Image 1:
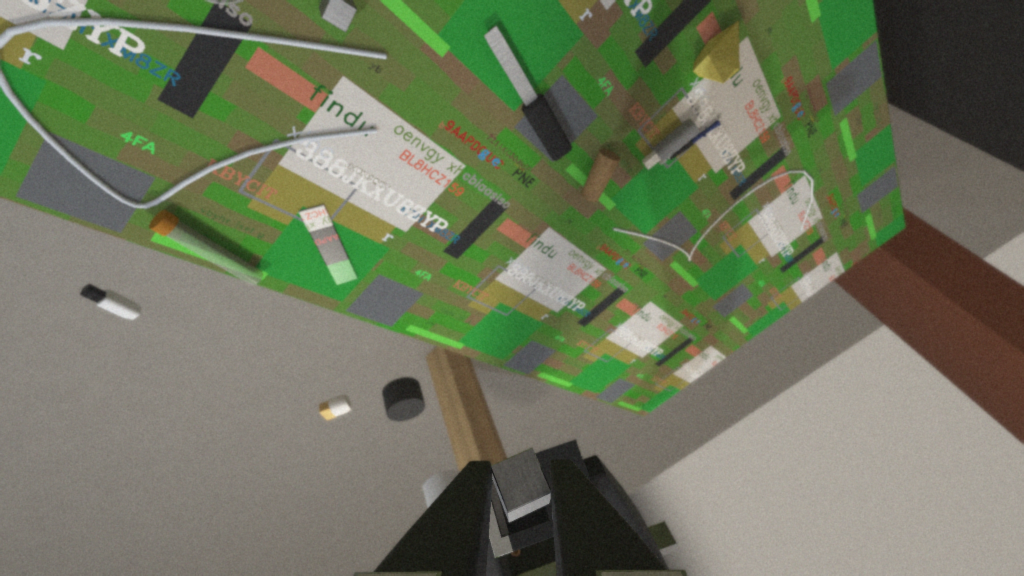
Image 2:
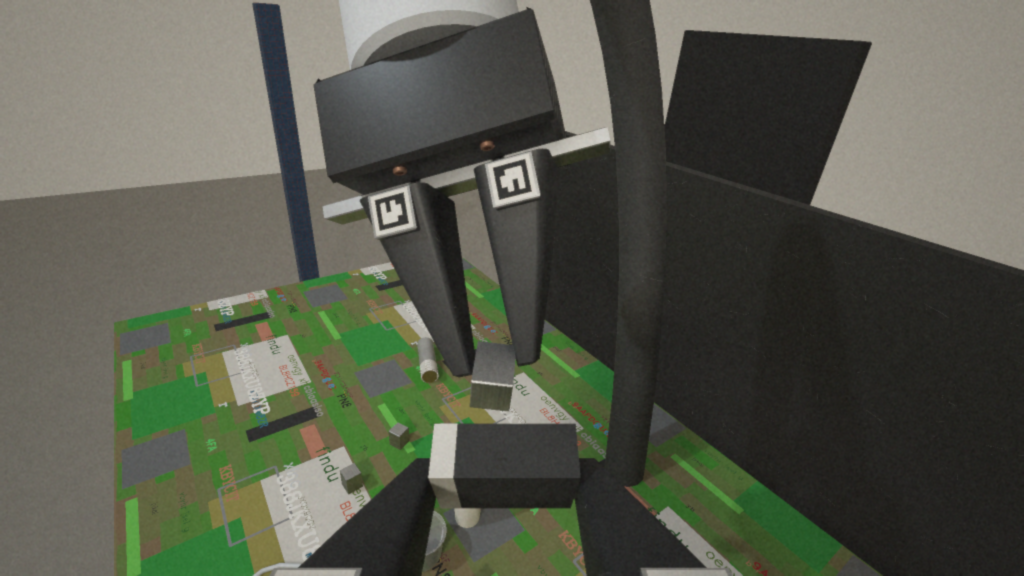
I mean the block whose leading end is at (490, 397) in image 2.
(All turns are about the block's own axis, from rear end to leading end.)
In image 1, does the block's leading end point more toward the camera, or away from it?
away
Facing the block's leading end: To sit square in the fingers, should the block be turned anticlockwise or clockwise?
anticlockwise
